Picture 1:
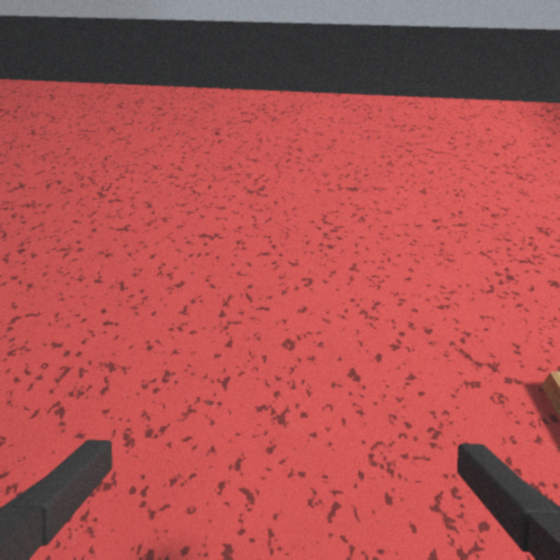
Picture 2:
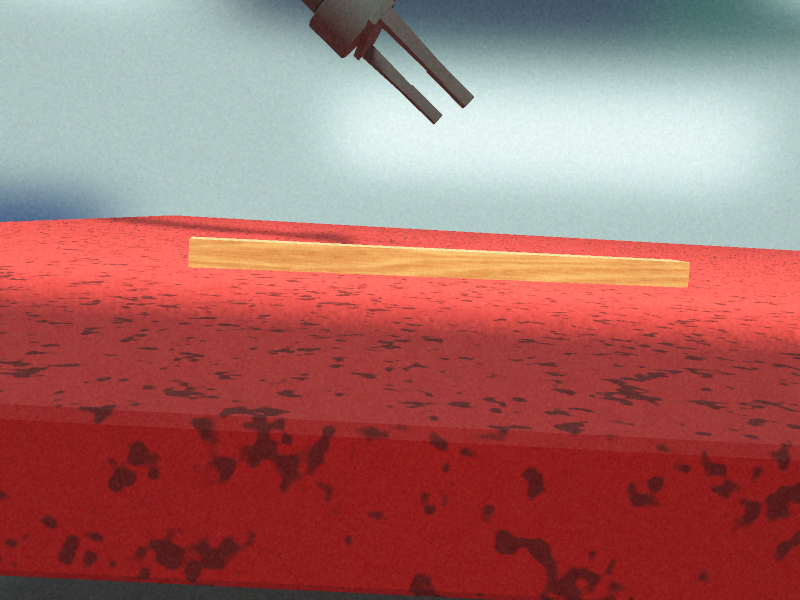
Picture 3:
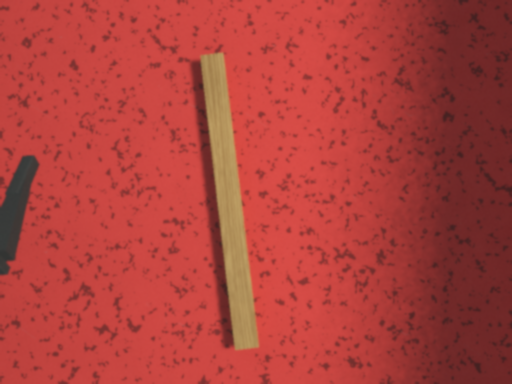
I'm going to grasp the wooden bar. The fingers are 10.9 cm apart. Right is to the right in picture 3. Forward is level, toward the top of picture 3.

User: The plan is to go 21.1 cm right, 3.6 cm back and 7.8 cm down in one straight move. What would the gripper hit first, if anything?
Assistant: Nothing
